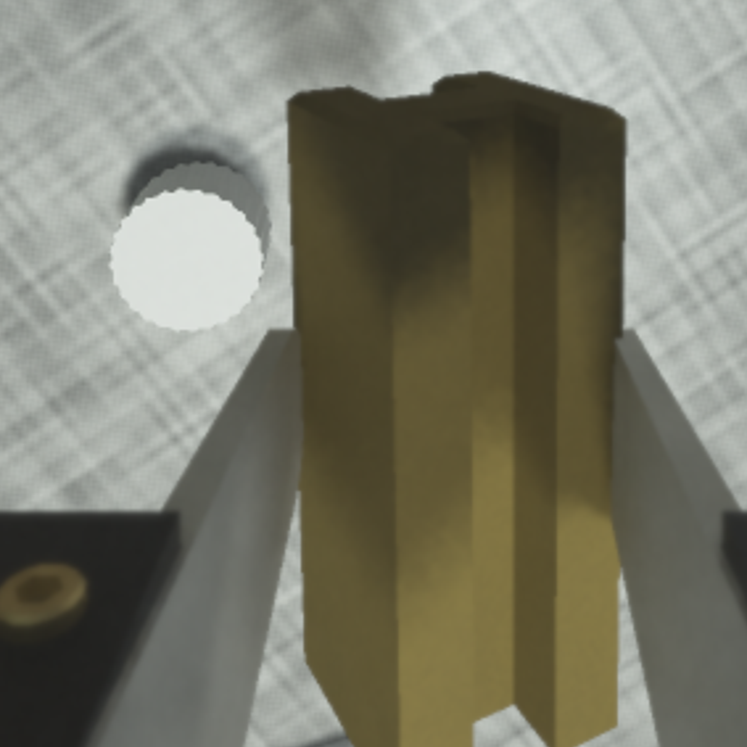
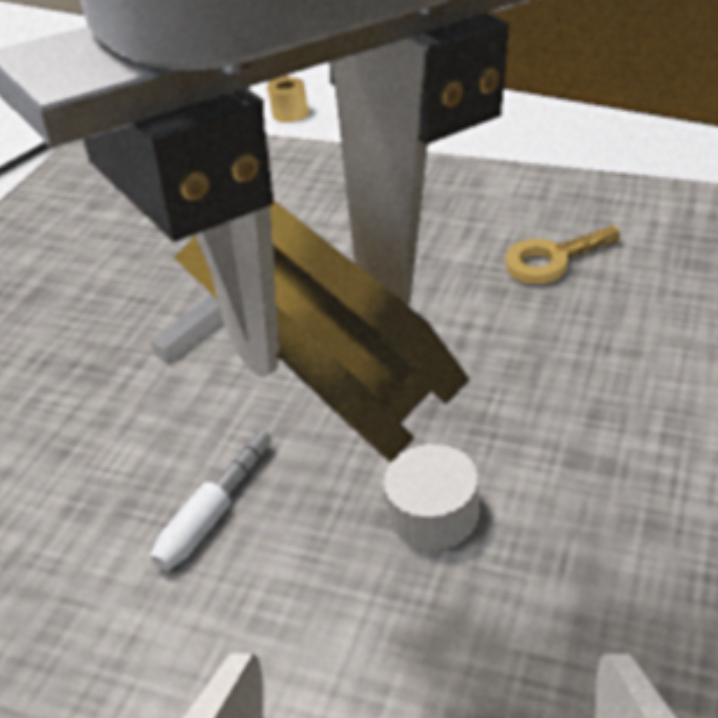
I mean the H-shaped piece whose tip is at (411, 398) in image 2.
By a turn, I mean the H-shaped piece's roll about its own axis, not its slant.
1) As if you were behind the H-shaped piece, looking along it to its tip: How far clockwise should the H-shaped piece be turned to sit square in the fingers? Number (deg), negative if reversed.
-29
